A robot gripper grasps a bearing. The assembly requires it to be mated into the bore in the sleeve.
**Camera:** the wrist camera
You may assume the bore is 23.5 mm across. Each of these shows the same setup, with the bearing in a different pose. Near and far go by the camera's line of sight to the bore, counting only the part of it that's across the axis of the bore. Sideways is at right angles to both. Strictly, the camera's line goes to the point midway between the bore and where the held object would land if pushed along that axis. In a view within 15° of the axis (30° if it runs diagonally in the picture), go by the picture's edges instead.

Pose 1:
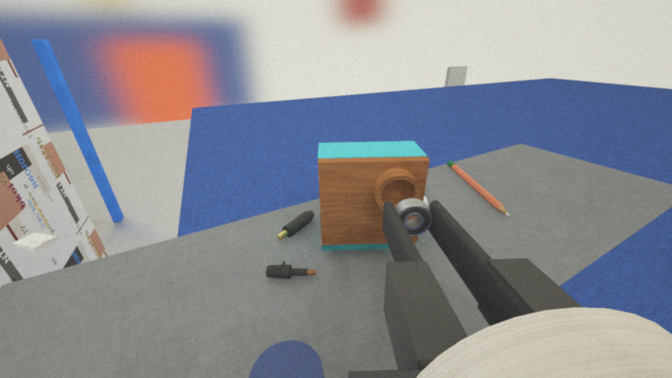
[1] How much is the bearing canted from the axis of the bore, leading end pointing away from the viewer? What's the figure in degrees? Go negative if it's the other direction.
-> 0
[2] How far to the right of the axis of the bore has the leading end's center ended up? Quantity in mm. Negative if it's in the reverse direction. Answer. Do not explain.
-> 1.6
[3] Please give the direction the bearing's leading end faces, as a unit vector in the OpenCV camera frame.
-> [-0.03, -0.46, 0.89]

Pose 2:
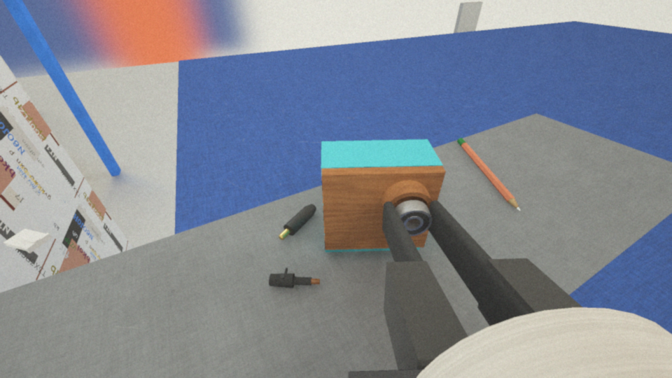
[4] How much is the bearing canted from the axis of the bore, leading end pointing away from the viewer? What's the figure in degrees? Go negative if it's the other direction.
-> 0
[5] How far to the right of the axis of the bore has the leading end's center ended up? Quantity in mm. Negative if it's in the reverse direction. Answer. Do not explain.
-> 0.0
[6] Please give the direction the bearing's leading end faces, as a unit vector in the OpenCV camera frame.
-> [-0.03, -0.62, 0.78]

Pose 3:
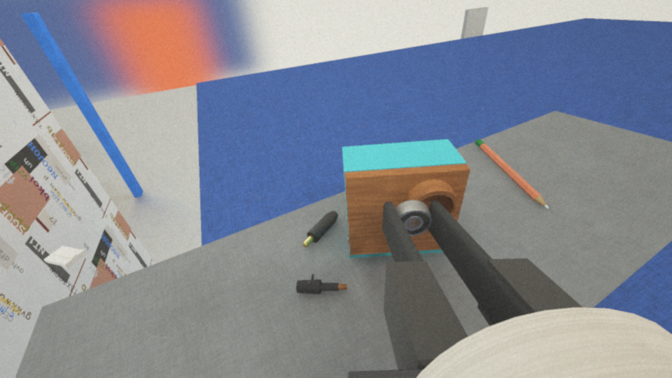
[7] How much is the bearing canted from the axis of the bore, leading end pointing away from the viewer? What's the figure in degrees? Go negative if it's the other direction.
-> -3
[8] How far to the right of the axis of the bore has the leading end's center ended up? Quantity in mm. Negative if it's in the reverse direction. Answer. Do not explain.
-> -15.2
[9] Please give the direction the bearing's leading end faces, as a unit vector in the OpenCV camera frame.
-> [-0.03, -0.62, 0.78]
